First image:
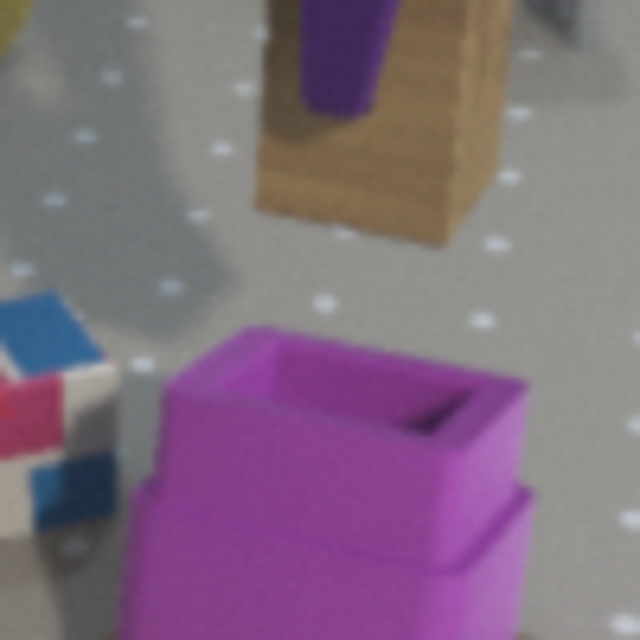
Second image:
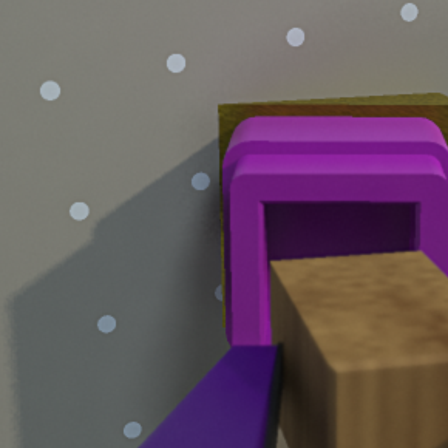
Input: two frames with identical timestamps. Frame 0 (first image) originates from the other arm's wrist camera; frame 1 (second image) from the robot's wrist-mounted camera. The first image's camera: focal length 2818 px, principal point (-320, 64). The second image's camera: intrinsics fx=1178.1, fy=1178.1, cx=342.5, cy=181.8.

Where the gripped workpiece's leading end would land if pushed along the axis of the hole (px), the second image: (342, 274)
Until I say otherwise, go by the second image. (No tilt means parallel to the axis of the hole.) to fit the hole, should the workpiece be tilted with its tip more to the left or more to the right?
right
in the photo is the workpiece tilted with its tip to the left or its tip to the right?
left
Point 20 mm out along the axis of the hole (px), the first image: (372, 194)
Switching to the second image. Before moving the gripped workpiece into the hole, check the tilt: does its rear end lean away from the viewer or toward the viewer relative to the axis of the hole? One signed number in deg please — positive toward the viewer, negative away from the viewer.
0.2
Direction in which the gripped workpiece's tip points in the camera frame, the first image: [0.02, 0.92, 0.38]
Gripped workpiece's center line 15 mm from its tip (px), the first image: (387, 57)
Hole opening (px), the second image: (339, 278)
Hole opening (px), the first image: (349, 384)
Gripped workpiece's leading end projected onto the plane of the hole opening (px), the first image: (353, 386)
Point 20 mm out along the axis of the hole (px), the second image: (341, 331)
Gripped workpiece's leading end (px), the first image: (376, 196)
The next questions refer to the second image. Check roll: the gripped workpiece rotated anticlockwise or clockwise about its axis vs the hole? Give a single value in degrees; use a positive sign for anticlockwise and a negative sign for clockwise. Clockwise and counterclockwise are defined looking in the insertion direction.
0.0
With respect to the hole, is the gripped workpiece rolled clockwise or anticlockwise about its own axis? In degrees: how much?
0.0°
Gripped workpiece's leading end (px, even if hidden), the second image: (345, 327)
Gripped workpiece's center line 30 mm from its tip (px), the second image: (414, 432)
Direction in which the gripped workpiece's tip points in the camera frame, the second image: [-0.23, -0.24, 0.94]
